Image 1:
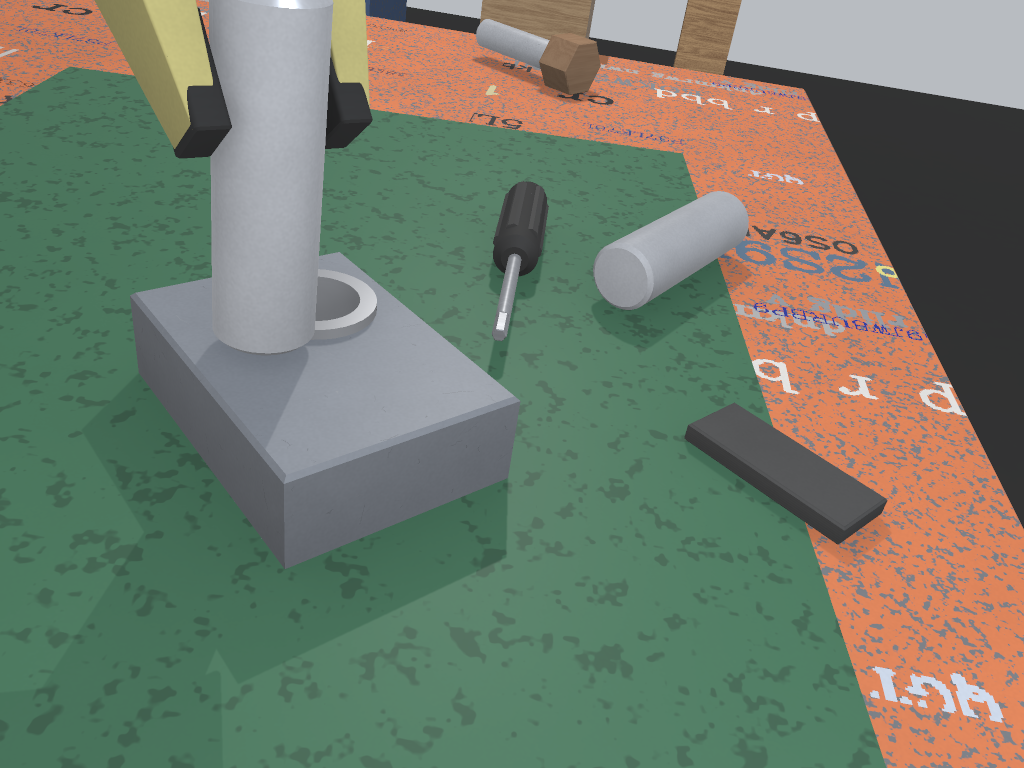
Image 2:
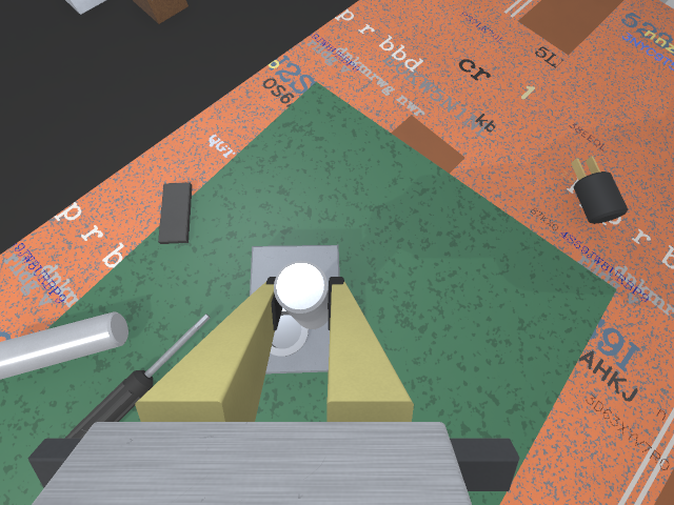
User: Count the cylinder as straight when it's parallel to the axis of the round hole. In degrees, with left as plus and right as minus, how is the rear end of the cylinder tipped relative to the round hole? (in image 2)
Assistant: +2°
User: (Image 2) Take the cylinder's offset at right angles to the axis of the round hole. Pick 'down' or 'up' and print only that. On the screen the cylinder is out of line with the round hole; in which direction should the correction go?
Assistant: down
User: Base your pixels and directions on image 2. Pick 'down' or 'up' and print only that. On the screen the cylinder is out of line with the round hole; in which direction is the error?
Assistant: up
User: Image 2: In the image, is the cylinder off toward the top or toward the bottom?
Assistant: Top
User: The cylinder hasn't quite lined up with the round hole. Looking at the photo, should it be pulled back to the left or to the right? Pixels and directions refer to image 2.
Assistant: It should be pulled back to the left.
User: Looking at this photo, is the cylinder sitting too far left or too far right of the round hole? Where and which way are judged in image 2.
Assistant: It's sitting too far right.
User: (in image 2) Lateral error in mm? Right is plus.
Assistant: 17.6 mm
